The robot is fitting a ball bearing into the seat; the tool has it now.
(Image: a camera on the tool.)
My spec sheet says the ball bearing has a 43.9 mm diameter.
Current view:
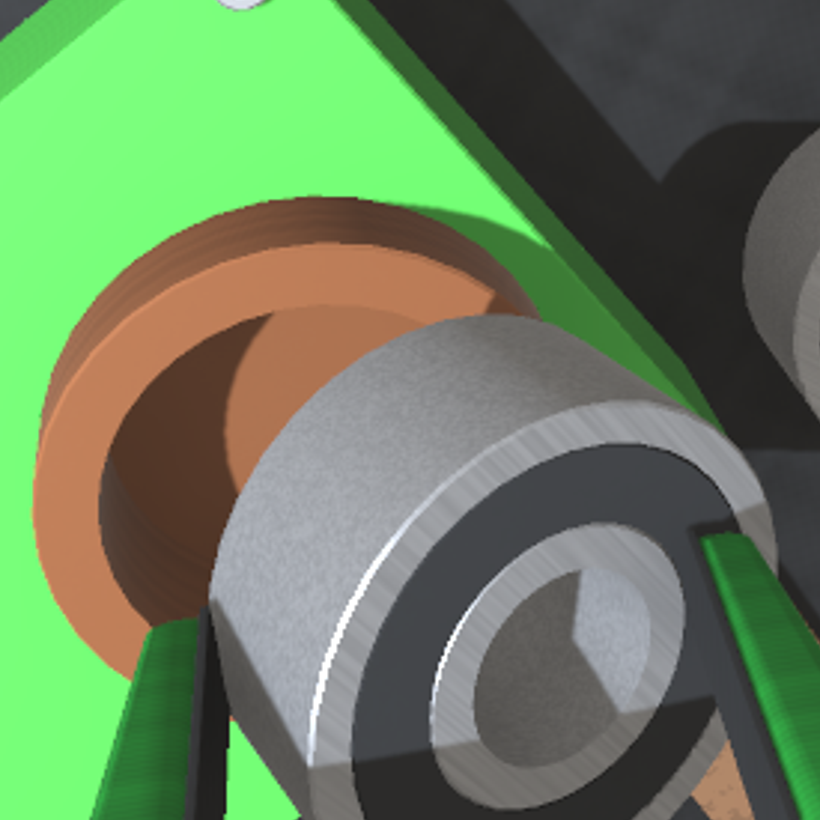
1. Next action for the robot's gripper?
Swing the ball bearing's tail end 21° to the left, pivoting on its leading end. Shift the ball bearing 10.4 mm to the left and 9.8 mm away from the viewer. Then slide it straight in.
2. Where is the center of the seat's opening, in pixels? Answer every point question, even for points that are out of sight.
[318, 498]
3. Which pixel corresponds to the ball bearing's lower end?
[443, 553]
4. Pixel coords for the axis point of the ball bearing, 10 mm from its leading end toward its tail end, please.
[505, 612]
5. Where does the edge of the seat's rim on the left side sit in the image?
[103, 550]
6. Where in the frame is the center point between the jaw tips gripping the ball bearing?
[456, 618]
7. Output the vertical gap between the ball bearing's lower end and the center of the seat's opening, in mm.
26.7
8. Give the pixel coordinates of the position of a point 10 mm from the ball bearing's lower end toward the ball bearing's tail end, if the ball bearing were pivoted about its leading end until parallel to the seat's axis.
[463, 628]
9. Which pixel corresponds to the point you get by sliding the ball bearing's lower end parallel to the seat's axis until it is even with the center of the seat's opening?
[401, 394]
